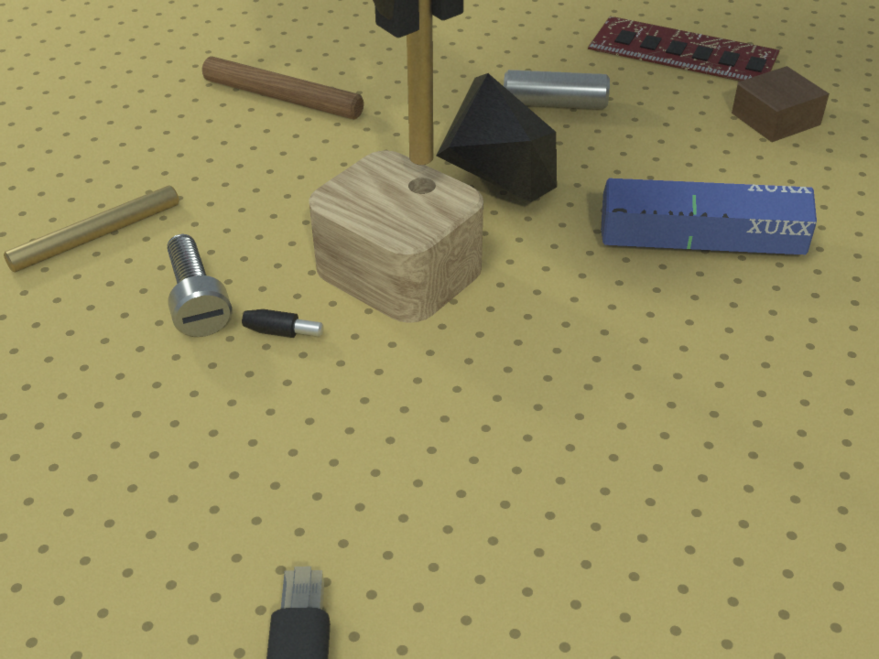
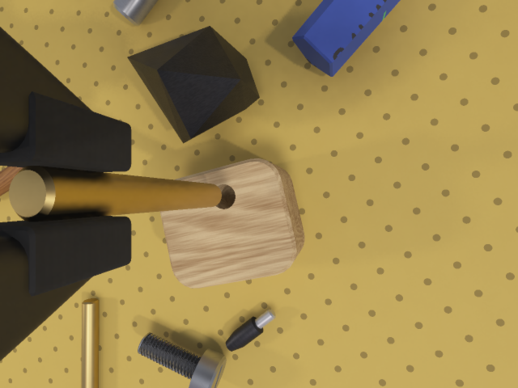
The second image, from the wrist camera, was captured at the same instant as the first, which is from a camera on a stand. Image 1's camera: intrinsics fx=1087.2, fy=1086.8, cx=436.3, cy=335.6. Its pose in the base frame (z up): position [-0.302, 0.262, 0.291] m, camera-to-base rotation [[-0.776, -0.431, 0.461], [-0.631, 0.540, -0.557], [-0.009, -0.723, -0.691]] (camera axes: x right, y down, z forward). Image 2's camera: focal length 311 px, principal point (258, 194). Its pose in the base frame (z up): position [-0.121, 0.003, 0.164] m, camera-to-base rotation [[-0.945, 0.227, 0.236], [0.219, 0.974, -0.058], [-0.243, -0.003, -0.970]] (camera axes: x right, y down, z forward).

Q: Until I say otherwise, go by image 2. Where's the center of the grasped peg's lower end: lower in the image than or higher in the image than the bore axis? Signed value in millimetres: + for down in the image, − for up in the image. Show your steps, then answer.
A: Tip at (211, 195), bore at (223, 196)
Gap along the axis ≈ 11.7 mm
Pushed straight in, it lands at (221, 195)
Its miss has a component of 1.4 px up in the image
Scale that way ≈ 2.29 px/mm
Offset = 1.4 / 2.29 = 0.6 mm
Final answer: -0.6
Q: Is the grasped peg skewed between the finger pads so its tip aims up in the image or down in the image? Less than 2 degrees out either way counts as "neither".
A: neither
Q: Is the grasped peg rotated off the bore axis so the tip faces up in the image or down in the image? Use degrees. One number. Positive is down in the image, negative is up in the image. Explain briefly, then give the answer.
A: Tip at (211, 195)
50 mm back along its center line: (131, 194)
If it were straight, that would be at (131, 195)
The difference has a component of 1.2 px up in the image
At about 4.09 px/mm, that's 1.2 / 4.09 = 0.3 mm
Its tail end leans asin(0.3 / 50) = 0° that way
Final answer: 0
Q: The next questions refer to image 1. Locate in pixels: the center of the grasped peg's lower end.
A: (421, 159)
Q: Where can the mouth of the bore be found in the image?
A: (422, 185)
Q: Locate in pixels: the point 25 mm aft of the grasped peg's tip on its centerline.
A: (420, 103)
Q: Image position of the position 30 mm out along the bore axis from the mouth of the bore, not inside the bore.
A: (420, 120)
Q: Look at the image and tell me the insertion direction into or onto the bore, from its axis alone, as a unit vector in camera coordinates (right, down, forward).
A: [0.01, 0.72, 0.69]
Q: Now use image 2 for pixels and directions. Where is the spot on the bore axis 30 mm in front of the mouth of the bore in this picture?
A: (192, 197)
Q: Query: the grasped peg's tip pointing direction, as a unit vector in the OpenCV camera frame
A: [0.24, 0.01, 0.97]
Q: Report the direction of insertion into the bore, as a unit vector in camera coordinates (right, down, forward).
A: [0.24, 0.00, 0.97]
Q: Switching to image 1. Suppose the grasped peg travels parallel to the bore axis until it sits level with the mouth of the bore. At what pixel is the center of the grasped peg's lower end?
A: (422, 184)
